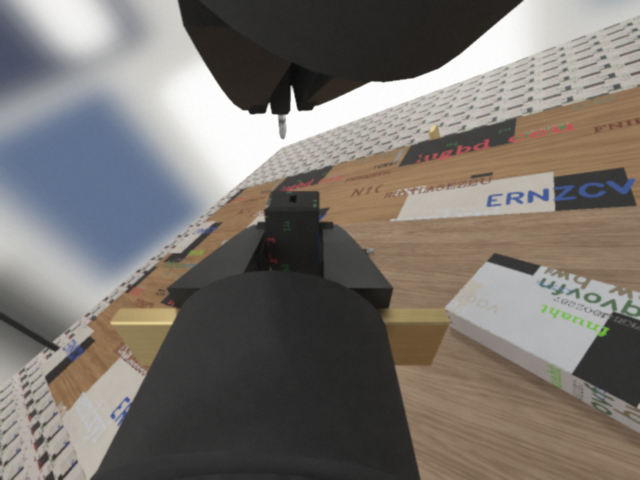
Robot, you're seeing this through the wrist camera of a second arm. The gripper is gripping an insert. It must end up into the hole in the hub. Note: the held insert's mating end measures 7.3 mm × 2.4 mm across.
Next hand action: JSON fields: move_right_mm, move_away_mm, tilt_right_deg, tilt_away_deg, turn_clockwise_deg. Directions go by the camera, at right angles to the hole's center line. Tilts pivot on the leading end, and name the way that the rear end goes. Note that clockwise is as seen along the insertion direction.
{"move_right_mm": 2.3, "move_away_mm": 0.8, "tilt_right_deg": 0, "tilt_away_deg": 0, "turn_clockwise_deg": -1}
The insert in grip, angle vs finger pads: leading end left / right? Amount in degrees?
0°
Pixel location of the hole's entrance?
(292, 198)
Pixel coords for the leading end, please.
(283, 138)
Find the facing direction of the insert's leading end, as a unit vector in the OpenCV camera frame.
[0.00, 0.83, 0.56]
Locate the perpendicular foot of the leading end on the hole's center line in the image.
(289, 137)
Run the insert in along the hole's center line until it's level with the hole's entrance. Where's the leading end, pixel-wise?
(287, 199)
